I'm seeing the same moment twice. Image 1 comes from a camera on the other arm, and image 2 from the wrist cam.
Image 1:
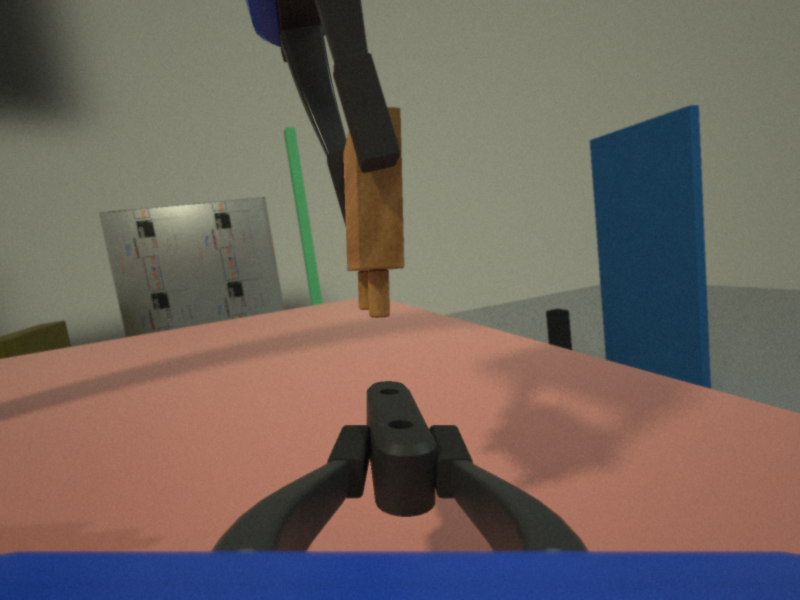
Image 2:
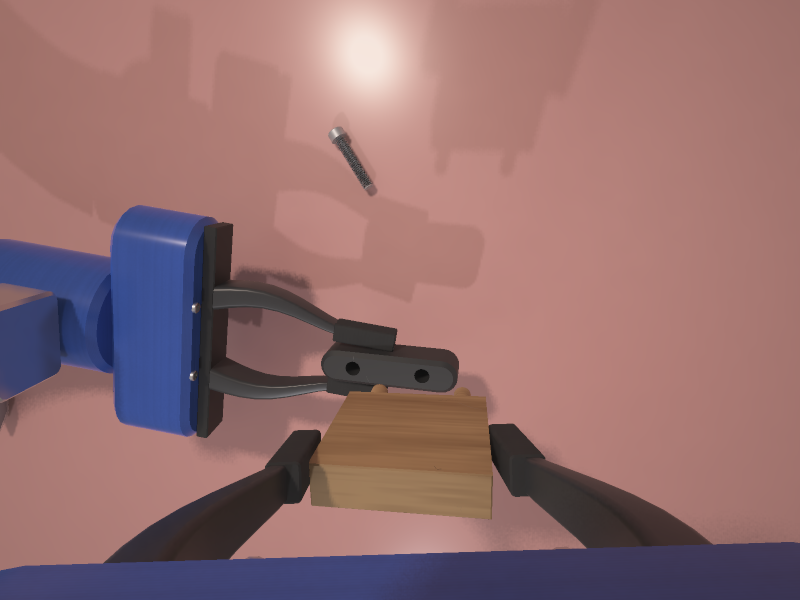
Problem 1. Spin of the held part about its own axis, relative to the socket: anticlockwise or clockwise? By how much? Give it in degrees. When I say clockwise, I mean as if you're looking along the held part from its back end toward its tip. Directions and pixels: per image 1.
anticlockwise, 4°
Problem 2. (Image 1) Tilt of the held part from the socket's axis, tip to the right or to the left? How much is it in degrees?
right, 2°
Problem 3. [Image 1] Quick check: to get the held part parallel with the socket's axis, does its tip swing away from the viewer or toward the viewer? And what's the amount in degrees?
away, 1°
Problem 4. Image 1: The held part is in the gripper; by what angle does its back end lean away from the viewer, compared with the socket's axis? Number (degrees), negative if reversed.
1
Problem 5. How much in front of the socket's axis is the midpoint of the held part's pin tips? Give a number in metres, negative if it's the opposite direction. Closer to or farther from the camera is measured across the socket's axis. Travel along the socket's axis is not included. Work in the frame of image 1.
-0.018
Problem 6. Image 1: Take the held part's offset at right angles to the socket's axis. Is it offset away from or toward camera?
Away
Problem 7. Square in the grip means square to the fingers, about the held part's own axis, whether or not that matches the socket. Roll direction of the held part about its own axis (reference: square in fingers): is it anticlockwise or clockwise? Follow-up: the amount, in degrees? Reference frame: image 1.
0°
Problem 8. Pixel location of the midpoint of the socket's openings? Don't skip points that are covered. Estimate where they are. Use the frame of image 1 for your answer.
(394, 406)
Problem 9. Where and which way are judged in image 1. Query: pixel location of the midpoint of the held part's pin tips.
(372, 312)
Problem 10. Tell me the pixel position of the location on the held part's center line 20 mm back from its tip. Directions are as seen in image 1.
(371, 254)
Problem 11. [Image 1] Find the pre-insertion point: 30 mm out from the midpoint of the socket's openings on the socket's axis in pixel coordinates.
(395, 309)
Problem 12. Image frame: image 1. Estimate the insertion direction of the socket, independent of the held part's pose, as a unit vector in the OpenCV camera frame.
[-0.01, 1.00, 0.08]
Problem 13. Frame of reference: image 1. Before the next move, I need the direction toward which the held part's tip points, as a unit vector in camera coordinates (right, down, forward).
[0.03, 1.00, 0.06]
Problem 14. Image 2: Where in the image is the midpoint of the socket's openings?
(386, 372)
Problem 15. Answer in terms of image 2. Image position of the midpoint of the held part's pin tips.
(420, 392)
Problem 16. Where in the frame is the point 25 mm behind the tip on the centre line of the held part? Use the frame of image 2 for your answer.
(413, 424)
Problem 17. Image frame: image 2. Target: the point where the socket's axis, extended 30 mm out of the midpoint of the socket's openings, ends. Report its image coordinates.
(371, 403)
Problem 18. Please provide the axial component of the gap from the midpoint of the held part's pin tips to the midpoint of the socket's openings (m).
0.027 m
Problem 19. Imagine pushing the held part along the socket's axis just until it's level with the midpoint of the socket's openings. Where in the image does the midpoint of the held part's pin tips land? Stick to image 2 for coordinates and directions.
(428, 365)
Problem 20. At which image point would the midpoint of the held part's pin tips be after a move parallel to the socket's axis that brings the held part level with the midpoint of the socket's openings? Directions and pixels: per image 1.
(372, 389)
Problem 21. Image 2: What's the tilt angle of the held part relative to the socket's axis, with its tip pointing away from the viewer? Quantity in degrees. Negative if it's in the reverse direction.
2
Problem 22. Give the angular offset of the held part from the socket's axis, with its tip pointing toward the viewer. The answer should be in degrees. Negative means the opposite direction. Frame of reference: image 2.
-2
